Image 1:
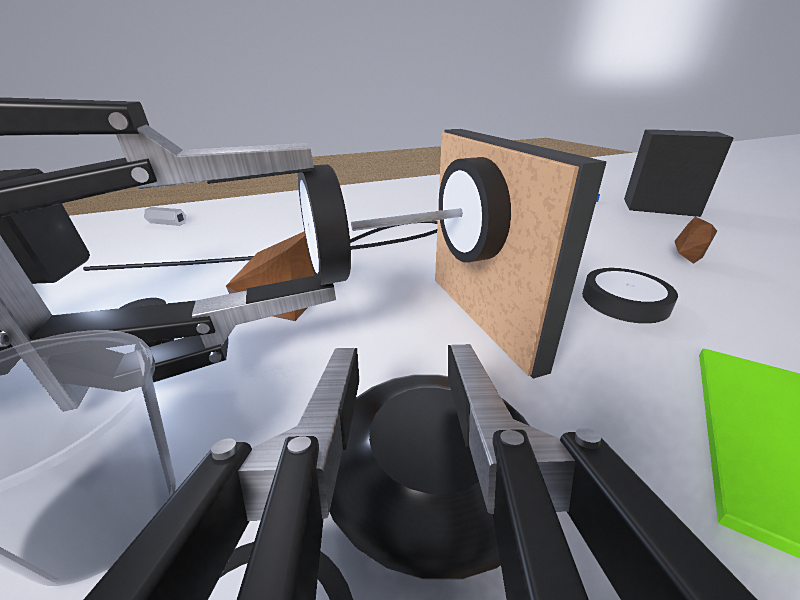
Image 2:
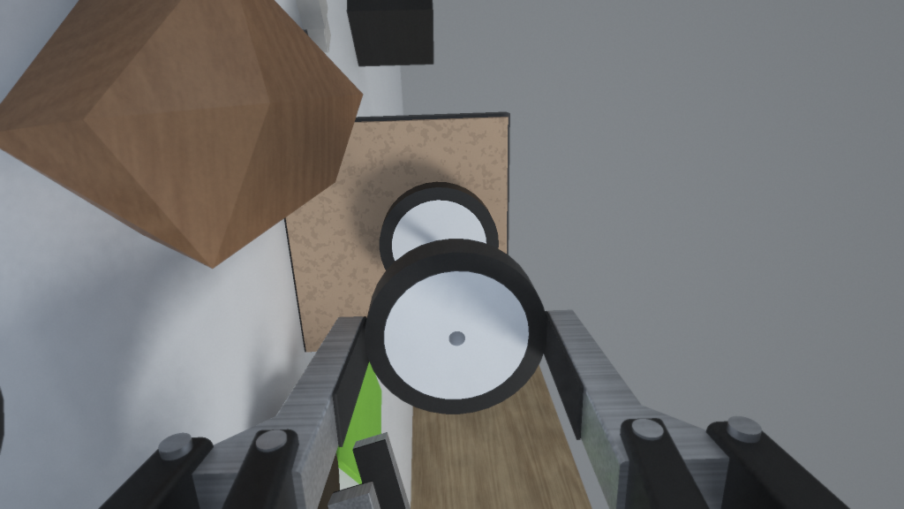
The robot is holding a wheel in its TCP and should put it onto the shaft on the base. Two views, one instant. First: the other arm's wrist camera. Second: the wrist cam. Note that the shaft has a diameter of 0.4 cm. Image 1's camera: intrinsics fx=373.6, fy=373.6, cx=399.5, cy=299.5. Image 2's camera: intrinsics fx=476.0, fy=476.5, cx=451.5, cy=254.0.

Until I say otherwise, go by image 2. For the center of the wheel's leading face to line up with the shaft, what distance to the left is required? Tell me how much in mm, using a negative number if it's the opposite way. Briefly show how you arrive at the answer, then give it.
Leading end at [454, 317], shaft at [445, 303]
Gap along the axis ≈ 6.5 mm
Pushed straight on, it lands at [452, 307]
Its miss has a component of 6.8 px to the right
Scale that way ≈ 3.45 px/mm
Offset = 6.8 / 3.45 = 2.0 mm
Answer: 2.0
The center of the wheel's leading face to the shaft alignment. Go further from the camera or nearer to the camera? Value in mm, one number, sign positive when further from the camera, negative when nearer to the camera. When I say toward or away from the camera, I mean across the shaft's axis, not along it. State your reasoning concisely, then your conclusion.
Image 2: leading end at [454, 317], shaft at [445, 303]
Image 1: leading end at [337, 224], shaft at [352, 226]
Let g be the gap along the axis, d the offset away from image 2's camera, and s the offset to the right in image 2
s ≈ 2.0 mm
In image 2 it looks 4.0 mm out along the axis: 0.44 g + 0.9 d - 0.01 s = 4.0
In image 1 it looks 6.0 mm out along the axis: 0.98 g - 0.2 d - 0.06 s = 6.0
Solving: g = 6.5 mm, d = 1.3 mm
Answer: -1.3
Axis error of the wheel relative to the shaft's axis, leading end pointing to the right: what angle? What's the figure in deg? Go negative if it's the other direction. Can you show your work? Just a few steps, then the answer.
Leading end at [454, 317]
10 mm back along its center line: [456, 335]
If it were straight, that would be at [456, 335]
The difference has a component of 0.0 px to the right
At about 3.88 px/mm, that's 0.0 / 3.88 = 0.0 mm
Its back end leans asin(0.0 / 10) = 0° that way
Answer: 0
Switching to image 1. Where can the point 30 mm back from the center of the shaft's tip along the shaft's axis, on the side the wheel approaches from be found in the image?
[278, 235]
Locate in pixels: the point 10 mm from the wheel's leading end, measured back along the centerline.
[312, 227]
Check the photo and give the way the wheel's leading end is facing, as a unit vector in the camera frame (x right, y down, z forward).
[0.94, -0.18, 0.30]
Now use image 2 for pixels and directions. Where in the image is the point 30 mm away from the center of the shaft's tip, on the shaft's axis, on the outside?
[451, 360]
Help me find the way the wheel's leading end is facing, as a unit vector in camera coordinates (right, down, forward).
[-0.06, -0.34, 0.94]
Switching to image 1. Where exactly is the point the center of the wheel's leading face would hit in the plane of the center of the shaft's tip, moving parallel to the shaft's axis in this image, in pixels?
[352, 222]
